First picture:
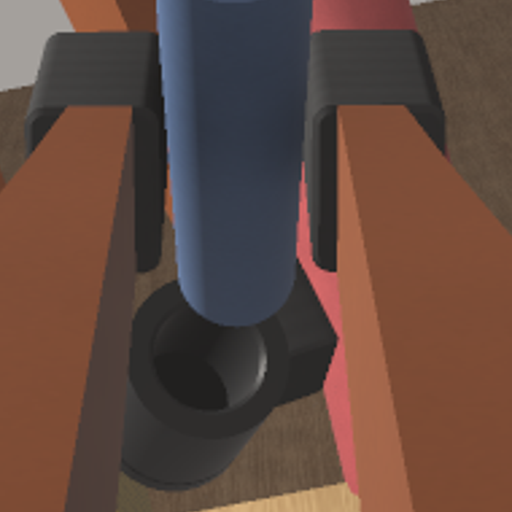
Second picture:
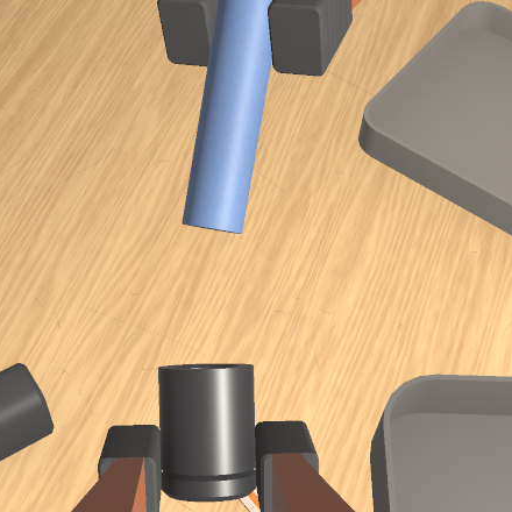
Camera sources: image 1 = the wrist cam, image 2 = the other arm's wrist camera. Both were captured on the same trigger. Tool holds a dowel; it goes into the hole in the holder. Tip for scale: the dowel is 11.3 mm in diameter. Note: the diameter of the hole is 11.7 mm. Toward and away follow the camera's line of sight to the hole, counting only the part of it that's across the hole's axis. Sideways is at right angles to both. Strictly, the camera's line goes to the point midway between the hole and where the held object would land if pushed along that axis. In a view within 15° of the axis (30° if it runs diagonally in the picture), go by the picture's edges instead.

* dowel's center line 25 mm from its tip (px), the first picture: [235, 171]
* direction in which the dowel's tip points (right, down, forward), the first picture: [0.00, 0.50, 0.87]
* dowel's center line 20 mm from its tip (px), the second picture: [230, 120]
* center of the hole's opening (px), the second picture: [205, 366]
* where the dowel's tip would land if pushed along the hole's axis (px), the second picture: [215, 366]
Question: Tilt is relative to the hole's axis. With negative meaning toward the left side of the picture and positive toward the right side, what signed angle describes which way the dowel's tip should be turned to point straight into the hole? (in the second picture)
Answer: +11°
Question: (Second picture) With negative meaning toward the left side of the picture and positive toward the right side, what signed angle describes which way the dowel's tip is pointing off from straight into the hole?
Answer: -11°
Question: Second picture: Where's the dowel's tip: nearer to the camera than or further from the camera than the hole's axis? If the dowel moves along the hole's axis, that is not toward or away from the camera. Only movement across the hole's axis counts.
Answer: nearer
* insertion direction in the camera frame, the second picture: [0.02, 1.00, 0.04]
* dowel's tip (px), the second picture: [211, 229]
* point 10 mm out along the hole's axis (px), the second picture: [204, 313]
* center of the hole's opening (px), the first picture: [208, 355]
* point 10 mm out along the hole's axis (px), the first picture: [226, 326]
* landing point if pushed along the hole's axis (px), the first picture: [188, 349]
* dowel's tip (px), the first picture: [236, 269]
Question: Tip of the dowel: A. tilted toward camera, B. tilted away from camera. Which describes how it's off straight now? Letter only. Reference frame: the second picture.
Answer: B
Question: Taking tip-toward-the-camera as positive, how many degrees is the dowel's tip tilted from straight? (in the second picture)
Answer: -4 degrees
